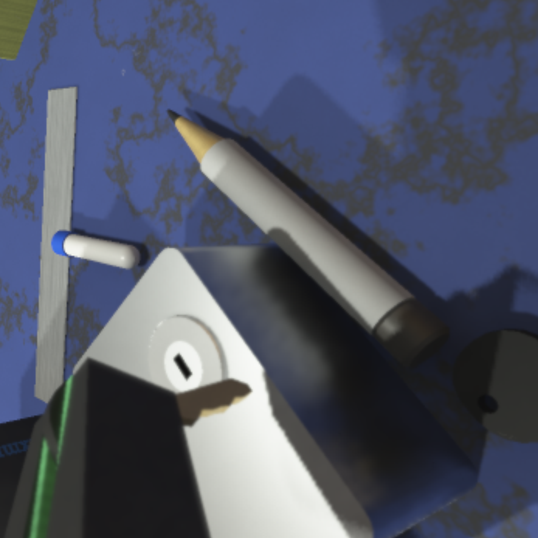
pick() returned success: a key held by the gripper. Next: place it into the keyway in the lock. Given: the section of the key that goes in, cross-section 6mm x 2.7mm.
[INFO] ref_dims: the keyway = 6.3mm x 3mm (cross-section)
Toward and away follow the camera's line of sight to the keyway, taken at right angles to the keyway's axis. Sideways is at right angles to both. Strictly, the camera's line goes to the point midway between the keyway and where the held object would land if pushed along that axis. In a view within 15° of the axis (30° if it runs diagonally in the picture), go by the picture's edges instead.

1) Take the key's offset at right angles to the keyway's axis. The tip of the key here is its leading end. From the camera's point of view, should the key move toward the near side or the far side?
Toward the far side.

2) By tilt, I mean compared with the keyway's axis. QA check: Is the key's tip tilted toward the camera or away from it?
The tip is tilted 6° toward the camera.

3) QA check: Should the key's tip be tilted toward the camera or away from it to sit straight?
The tip should be tilted 6° away from the camera.

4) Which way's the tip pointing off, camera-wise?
Toward the camera.

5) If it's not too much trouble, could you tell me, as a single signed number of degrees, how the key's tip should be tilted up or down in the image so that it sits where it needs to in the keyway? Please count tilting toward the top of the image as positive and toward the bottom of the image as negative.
-2°

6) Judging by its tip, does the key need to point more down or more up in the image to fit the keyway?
down

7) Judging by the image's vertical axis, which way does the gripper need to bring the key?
Up
